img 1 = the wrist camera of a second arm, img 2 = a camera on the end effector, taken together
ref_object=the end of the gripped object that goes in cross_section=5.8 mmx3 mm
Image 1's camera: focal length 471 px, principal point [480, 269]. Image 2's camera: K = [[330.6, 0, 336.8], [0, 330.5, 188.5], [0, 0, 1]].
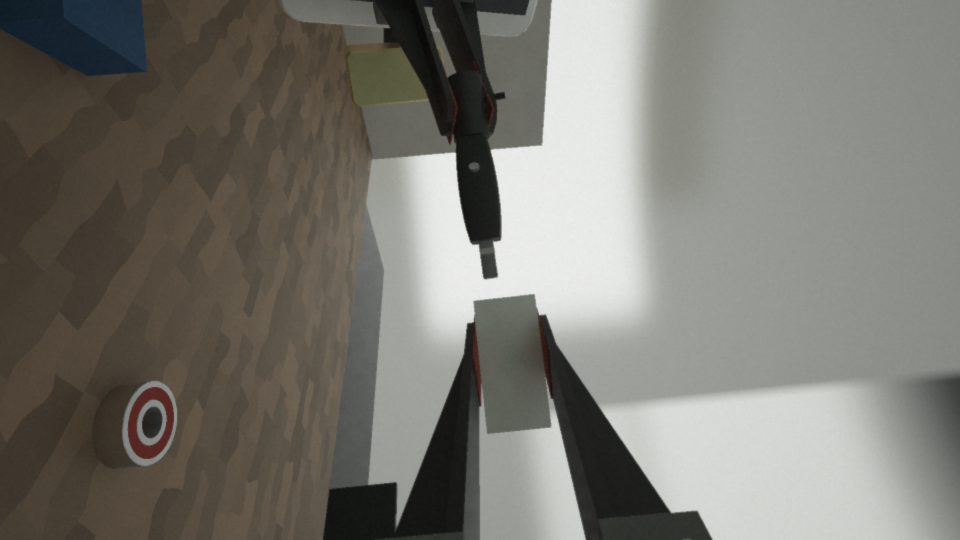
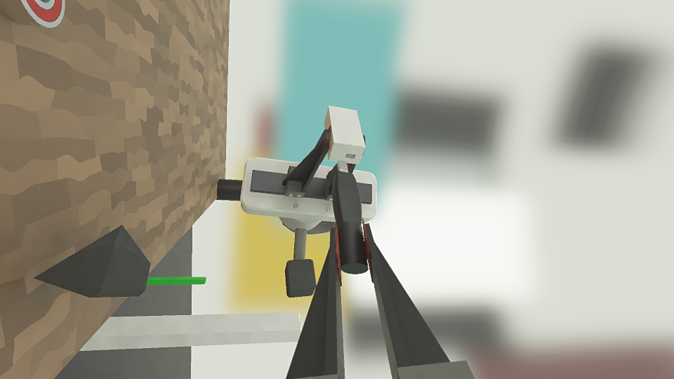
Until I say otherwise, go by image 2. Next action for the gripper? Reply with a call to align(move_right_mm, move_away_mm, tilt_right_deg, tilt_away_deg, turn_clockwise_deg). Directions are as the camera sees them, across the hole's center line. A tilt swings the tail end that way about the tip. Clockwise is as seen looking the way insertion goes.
align(6.2, 3.1, 1, 1, -4)
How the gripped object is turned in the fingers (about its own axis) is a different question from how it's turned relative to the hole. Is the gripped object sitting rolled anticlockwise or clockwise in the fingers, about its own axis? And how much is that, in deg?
Can't tell exactly from this view: probably between 36° clockwise and 0°. I'd look again from closer, or from another side.
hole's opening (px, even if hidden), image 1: [511, 297]
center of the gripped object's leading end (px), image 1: [491, 278]
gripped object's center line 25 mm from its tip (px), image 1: [482, 214]
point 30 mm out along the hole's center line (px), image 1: [502, 219]
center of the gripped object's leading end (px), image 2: [341, 162]
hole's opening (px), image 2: [350, 156]
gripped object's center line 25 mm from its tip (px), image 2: [345, 188]
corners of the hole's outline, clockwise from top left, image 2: [346, 153], [355, 154], [353, 159], [344, 157]
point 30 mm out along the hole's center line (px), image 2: [355, 186]
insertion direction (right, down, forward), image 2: [-0.09, -0.70, 0.70]
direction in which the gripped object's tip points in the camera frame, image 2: [-0.07, -0.70, 0.71]
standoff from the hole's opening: 8 mm
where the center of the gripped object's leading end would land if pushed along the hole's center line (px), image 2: [340, 154]
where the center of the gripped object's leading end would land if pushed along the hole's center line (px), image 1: [493, 299]
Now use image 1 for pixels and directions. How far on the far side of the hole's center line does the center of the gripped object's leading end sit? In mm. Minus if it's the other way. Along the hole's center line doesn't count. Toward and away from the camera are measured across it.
0
